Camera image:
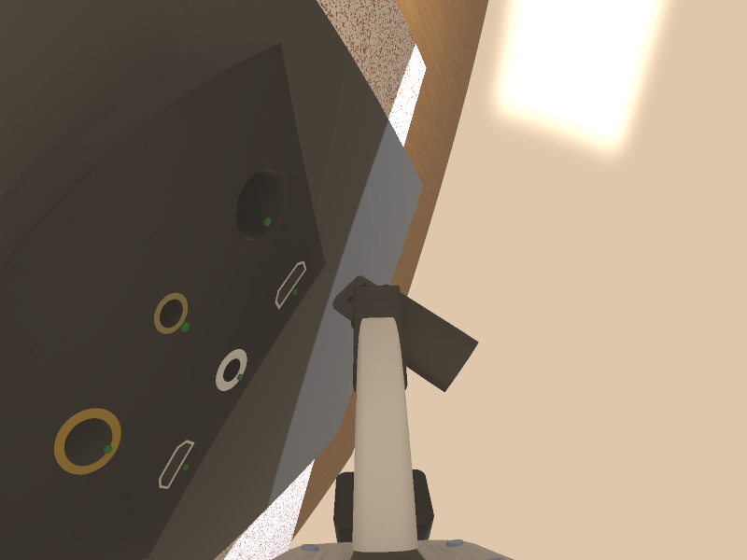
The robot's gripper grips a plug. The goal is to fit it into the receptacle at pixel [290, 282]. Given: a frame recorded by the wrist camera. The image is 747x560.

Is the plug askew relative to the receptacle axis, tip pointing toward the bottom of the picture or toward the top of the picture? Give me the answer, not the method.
up
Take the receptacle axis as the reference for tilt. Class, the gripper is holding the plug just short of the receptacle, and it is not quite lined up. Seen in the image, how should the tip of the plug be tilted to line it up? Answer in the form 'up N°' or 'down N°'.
down 12°
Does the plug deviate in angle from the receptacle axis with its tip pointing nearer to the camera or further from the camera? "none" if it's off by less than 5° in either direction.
further
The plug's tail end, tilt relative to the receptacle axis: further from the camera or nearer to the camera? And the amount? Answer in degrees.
nearer, 7°
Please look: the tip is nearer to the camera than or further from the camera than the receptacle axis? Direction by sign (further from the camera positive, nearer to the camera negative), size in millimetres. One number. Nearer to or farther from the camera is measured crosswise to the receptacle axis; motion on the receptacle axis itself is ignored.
13.2
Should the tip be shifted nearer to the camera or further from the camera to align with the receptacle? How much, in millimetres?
nearer, 13.2 mm
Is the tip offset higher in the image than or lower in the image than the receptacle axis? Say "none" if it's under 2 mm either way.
higher
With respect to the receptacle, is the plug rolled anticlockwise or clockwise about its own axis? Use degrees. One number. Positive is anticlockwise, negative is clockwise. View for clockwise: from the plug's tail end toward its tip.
-3
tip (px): [347, 289]
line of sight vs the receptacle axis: 62°
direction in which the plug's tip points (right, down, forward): [-0.77, -0.49, 0.41]
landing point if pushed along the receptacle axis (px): [313, 276]
